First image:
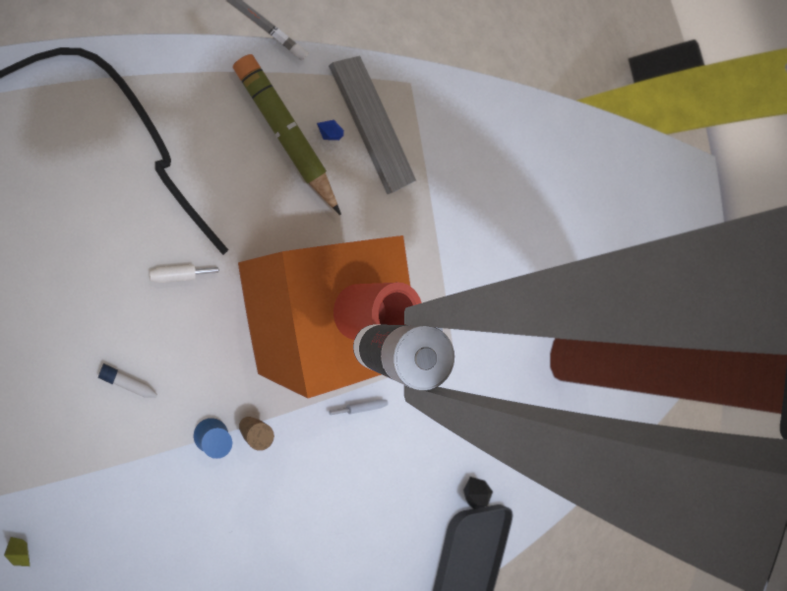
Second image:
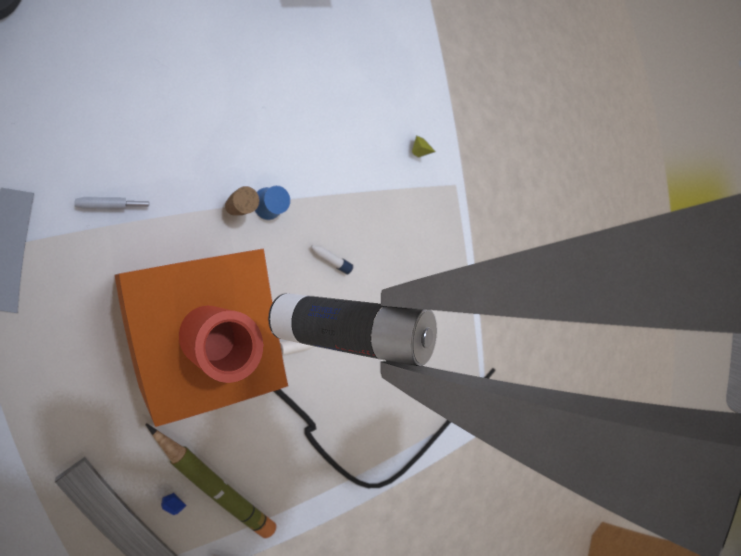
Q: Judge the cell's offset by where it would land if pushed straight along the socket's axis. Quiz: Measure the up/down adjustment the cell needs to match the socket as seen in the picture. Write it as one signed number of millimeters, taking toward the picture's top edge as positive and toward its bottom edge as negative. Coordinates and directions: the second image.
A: -21.0 mm
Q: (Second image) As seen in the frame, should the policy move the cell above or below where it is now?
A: Below
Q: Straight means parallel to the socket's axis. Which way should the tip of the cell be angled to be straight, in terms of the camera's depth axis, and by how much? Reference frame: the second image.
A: Away from the camera, 20°
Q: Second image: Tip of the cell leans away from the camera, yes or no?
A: No
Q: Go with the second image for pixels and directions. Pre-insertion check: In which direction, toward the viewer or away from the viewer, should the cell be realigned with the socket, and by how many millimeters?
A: Toward the viewer, 16.5 mm
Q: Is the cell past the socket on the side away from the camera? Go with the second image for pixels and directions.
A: Yes
